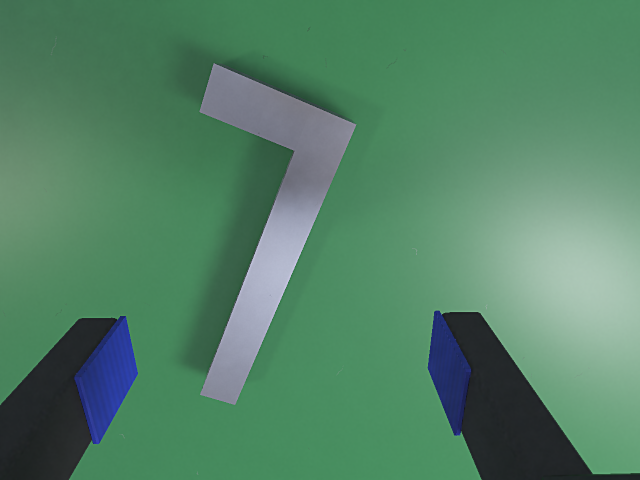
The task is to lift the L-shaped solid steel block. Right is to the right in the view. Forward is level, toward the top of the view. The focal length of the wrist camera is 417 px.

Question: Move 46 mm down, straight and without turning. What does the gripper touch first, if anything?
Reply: Nothing

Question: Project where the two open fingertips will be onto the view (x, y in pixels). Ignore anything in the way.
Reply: [177, 274] and [399, 270]

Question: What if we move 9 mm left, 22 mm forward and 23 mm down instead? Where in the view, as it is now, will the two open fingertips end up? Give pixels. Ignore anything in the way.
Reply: [121, 245] and [393, 242]

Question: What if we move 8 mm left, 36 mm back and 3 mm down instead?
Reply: [129, 429] and [392, 423]
